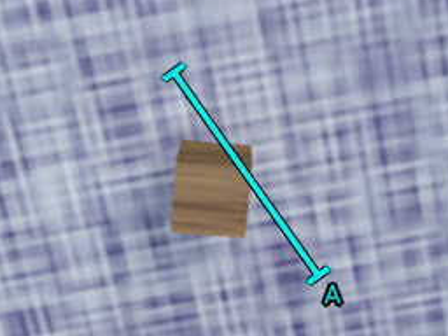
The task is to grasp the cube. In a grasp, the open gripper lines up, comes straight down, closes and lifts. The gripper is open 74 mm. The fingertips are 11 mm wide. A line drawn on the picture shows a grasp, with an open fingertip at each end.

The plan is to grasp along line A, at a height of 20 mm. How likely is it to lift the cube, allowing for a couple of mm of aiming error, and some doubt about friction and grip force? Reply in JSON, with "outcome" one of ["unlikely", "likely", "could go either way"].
{"outcome": "unlikely"}
